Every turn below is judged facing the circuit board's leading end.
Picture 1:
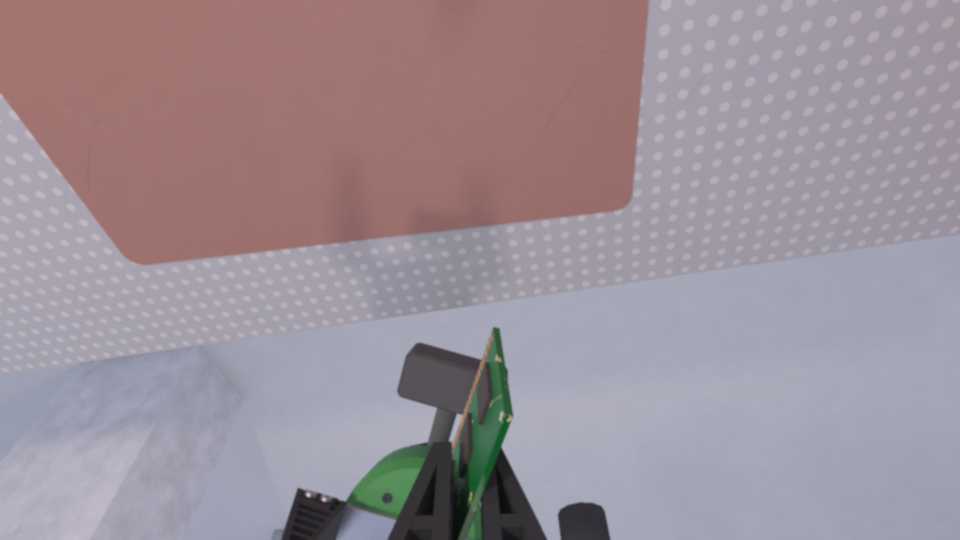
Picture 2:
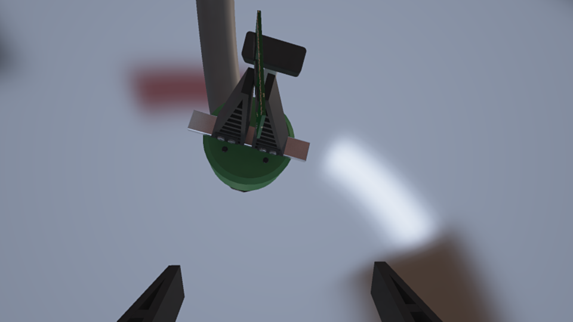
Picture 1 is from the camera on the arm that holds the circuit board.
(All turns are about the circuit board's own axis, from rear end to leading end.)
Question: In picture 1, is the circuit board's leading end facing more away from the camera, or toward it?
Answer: away

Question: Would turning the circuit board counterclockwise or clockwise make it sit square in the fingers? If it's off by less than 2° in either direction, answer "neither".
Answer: clockwise

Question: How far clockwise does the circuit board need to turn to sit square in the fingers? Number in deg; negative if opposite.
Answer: 16.9
